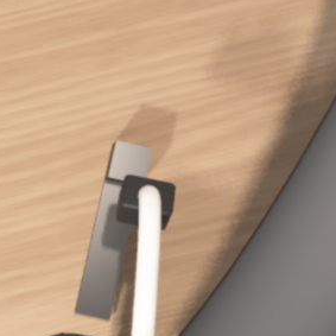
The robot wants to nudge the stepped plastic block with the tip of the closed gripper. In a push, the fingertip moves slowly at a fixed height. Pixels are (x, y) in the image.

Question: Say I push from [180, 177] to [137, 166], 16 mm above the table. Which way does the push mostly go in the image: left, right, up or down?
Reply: left

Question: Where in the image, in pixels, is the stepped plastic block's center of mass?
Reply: [117, 207]

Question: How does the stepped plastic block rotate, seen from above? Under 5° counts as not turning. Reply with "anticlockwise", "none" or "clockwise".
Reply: anticlockwise
